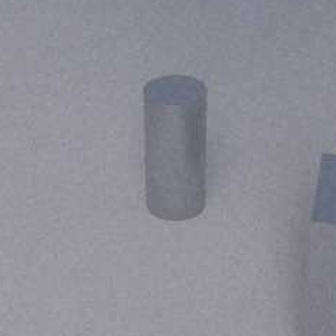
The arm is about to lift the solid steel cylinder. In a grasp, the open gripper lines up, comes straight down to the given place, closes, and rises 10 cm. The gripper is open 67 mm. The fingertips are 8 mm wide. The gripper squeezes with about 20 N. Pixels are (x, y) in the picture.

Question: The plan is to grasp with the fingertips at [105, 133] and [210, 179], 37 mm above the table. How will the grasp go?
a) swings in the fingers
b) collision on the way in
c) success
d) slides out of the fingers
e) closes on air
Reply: d
